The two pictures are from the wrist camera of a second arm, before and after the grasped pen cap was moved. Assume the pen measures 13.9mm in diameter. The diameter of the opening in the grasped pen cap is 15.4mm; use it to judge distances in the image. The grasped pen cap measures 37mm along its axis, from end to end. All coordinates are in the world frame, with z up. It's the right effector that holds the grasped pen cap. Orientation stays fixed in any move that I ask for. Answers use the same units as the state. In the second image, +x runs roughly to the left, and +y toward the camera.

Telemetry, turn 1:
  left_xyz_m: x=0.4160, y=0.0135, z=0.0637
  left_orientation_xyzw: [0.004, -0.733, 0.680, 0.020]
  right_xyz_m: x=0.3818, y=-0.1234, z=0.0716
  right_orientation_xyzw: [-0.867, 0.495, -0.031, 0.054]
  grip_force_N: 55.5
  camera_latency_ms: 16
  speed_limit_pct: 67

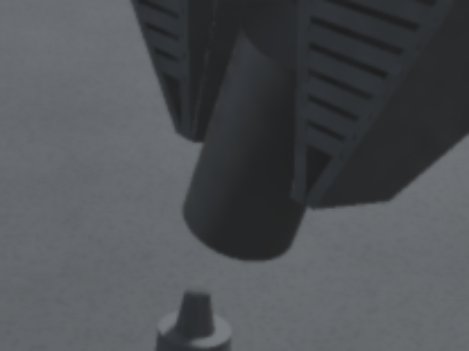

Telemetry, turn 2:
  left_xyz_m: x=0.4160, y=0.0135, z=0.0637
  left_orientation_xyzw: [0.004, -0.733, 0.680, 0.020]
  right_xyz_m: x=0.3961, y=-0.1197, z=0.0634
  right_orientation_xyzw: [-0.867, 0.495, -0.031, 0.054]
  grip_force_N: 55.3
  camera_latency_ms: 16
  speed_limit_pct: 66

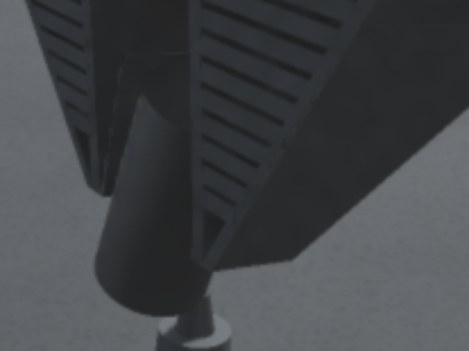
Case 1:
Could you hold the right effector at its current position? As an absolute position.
x=0.3961, y=-0.1197, z=0.0634
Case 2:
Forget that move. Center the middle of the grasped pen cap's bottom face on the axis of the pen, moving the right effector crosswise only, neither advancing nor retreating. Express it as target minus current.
x=-0.0085, y=-0.0042, z=0.0000
